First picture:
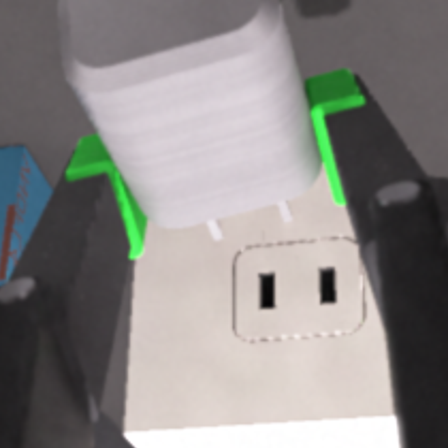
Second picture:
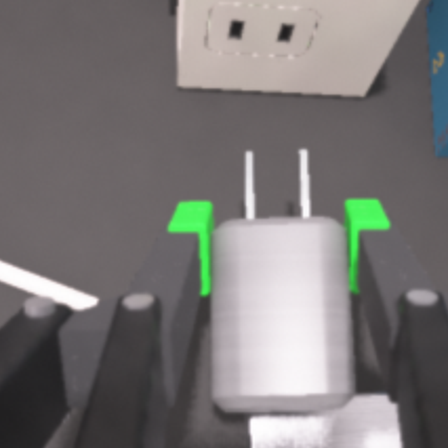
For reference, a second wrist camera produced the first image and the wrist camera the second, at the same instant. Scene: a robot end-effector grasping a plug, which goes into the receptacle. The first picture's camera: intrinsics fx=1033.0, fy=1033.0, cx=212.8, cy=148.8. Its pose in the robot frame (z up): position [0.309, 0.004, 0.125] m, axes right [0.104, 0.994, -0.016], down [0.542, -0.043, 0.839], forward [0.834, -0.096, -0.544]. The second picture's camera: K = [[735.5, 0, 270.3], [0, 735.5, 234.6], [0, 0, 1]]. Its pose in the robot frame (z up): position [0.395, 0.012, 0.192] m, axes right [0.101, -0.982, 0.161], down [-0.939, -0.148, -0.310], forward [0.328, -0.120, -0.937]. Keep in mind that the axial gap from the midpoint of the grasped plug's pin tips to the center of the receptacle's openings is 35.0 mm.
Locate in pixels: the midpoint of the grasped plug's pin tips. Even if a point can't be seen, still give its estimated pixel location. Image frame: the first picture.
(251,216)
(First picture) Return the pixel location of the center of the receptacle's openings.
(297,288)
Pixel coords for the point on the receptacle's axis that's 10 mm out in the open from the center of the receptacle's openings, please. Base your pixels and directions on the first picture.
(288,266)
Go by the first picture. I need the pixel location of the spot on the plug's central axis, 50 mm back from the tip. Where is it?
(177,36)
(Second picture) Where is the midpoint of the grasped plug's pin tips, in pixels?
(276,155)
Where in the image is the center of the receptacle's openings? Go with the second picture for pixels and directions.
(261,31)
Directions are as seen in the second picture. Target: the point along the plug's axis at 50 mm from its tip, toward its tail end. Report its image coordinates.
(282,368)
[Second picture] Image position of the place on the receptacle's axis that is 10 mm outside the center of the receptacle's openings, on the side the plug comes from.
(262,66)
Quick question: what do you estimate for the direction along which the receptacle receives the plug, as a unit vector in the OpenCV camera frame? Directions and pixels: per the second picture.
[-0.03, -0.95, 0.31]
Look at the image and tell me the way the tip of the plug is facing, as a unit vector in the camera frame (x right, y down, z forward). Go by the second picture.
[-0.03, -0.96, 0.28]
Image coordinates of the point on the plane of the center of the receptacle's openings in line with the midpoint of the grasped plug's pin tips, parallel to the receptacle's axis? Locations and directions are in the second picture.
(271,27)
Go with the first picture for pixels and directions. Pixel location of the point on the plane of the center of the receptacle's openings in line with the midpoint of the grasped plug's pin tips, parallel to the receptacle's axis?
(286,297)
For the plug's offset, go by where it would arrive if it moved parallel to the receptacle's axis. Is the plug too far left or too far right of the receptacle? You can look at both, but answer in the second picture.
right
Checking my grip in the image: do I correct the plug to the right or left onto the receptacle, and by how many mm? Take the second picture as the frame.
Left, 2.7 mm
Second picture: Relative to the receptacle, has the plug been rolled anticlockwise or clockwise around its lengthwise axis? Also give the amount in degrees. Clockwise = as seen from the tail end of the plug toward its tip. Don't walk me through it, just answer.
anticlockwise, 10 deg
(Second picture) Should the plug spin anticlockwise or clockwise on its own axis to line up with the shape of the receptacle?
clockwise
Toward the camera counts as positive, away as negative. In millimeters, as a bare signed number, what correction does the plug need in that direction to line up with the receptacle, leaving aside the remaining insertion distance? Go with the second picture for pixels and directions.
-1.6
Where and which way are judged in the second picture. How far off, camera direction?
1.6 mm too close to the camera.
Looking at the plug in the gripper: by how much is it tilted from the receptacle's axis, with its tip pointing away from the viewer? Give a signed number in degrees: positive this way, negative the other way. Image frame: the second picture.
-2
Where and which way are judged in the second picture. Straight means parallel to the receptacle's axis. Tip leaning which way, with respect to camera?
Toward the camera.
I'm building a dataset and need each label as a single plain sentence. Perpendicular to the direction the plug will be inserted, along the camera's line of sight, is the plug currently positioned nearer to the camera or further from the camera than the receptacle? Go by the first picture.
It is positioned nearer to the camera.
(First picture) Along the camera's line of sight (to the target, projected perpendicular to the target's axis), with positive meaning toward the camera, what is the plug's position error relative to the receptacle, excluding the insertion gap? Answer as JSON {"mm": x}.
{"mm": 1.1}
